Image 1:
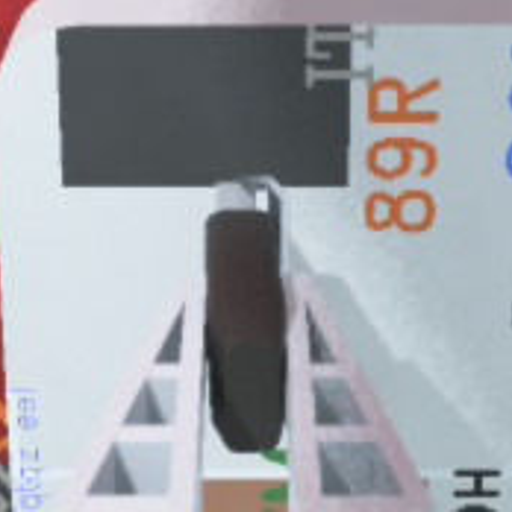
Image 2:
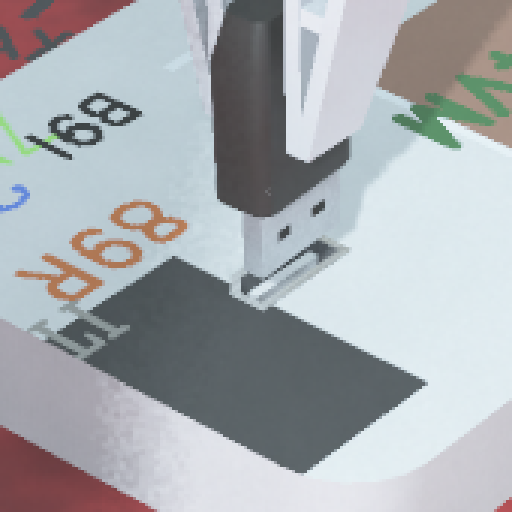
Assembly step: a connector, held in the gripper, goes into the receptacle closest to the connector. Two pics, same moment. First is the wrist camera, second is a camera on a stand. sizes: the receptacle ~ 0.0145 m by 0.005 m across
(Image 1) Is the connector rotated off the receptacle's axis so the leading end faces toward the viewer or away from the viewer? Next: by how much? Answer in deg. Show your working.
If it were straight, the connector would be seen about 32° from end-on
It's seen about 30° from end-on
Its back end leans 32 - 30 = 2° toward the viewer, so its leading end points away from the viewer
Answer: Away, 2°

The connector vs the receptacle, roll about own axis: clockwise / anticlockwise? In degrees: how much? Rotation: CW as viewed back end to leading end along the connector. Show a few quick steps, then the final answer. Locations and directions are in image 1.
Across its leading end, its midline runs from (216, 233) to (252, 232)
Matched to the receptacle, that would run from (216, 233) to (252, 232)
So it's rolled about 0°
Answer: 0°

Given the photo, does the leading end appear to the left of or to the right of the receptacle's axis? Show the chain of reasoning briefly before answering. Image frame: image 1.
Leading end at (234, 233), receptacle at (261, 233)
Gap along the axis ≈ 7.1 mm
Pushed straight in, it lands at (234, 202)
Its miss has a component of 27.1 px to the left
Scale that way ≈ 7.73 px/mm
Offset = 27.1 / 7.73 = 3.5 mm
Answer: Left

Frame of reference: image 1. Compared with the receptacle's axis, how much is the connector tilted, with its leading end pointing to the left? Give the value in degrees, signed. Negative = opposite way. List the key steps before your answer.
Leading end at (234, 233)
30 mm back along its center line: (250, 382)
If it were straight, that would be at (231, 395)
The difference has a component of 18.6 px to the right
At about 9.76 px/mm, that's 18.6 / 9.76 = 1.9 mm
Its back end leans asin(1.9 / 30) = 4° that way, so its leading end points to the left
Answer: 4

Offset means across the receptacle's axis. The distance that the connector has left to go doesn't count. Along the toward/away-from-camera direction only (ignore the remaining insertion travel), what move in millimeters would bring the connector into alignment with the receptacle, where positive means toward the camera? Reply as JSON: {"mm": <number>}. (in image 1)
{"mm": -4.5}
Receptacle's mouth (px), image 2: (284, 268)
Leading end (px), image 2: (286, 245)
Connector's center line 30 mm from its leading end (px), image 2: (278, 15)
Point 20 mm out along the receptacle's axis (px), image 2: (292, 121)
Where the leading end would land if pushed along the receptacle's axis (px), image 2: (284, 296)
